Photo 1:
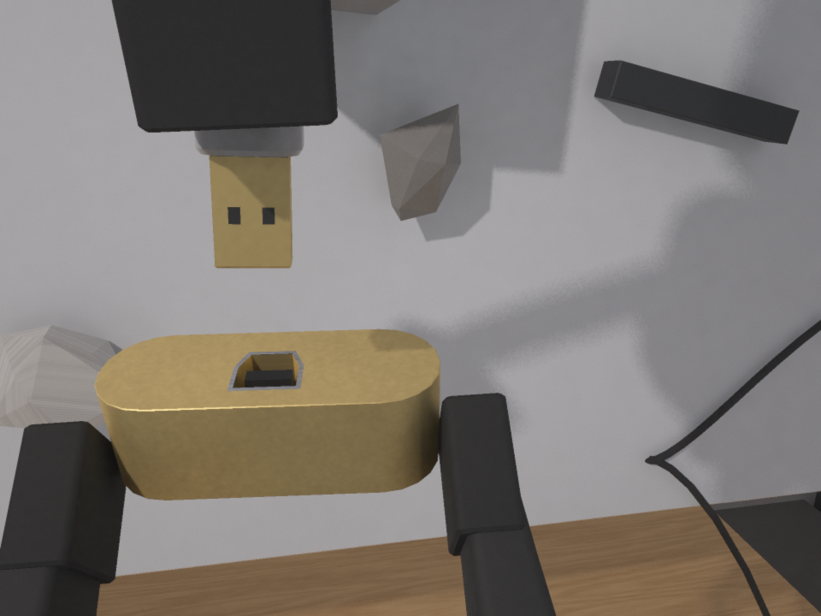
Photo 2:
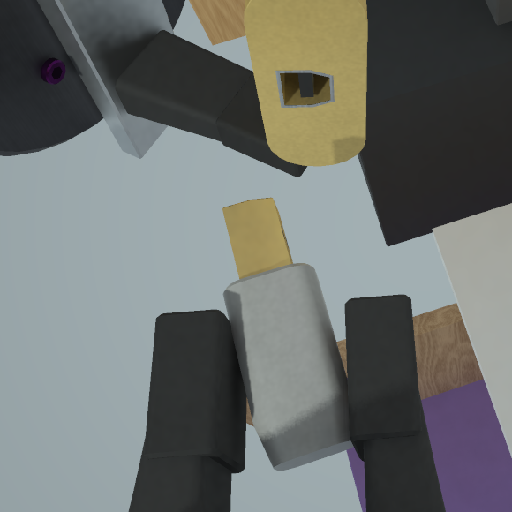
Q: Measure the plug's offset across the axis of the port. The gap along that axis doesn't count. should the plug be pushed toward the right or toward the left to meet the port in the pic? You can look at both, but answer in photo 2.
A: toward the right

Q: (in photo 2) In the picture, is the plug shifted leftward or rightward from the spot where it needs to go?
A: It's shifted leftward.

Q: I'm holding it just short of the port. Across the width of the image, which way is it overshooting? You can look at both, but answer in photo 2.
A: To the left.

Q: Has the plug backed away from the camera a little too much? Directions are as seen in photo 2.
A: Yes

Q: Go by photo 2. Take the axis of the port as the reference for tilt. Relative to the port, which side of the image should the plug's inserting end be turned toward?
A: Right

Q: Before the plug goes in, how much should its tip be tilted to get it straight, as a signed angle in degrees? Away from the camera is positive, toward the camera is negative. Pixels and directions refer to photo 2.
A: +1.5°

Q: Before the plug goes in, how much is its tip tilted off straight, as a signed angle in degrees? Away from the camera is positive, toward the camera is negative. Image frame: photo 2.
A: -1.5°

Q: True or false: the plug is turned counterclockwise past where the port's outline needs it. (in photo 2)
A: True

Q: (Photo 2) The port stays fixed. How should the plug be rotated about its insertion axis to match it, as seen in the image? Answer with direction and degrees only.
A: clockwise 4.6 degrees
